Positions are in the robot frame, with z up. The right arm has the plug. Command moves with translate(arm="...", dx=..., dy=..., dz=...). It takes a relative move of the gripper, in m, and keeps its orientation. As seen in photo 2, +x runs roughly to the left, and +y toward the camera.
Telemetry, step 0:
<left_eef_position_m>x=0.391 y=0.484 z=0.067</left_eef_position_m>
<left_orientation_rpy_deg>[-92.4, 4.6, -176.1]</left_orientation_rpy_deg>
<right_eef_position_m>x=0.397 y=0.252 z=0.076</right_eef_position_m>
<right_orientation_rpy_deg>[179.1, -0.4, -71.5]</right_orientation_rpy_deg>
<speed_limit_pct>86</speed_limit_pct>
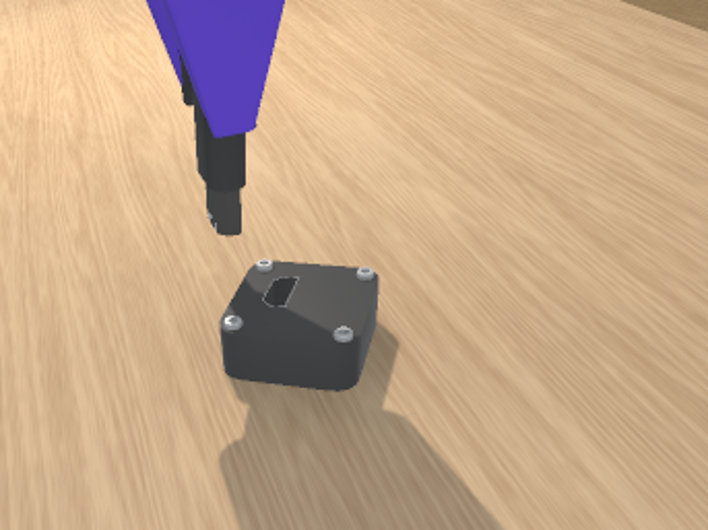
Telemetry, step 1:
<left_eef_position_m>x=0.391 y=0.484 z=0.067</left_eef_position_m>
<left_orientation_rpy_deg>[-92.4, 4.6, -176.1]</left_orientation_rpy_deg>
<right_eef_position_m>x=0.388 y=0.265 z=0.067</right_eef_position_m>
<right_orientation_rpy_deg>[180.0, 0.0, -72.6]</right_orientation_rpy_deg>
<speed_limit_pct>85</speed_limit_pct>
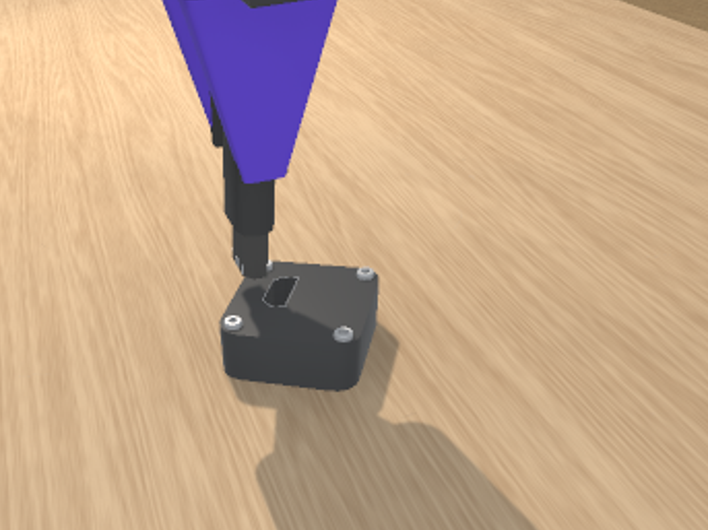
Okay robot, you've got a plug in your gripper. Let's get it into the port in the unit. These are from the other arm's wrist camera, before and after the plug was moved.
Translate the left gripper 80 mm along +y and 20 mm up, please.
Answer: translate(arm="left", dx=0.000, dy=0.080, dz=0.020)
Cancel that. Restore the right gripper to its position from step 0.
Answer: translate(arm="right", dx=0.009, dy=-0.013, dz=0.009)
